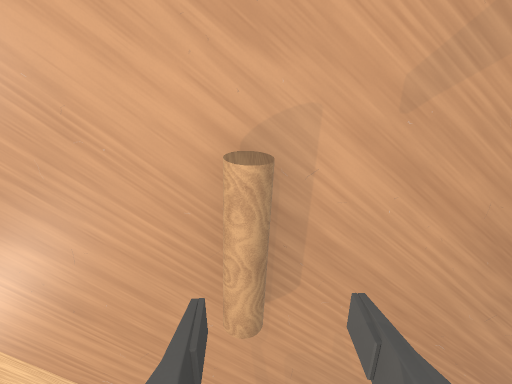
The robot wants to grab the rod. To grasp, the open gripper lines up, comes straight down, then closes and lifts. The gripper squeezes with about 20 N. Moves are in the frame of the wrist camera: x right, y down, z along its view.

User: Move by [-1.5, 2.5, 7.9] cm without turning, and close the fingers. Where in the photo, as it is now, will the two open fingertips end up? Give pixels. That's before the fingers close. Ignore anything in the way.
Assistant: [204, 301] and [284, 298]

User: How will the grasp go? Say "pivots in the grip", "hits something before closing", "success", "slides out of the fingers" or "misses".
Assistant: success

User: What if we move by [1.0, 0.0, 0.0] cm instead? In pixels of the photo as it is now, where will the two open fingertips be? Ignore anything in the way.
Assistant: [236, 314] and [377, 309]

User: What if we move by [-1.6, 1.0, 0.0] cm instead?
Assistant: [159, 343] and [302, 338]
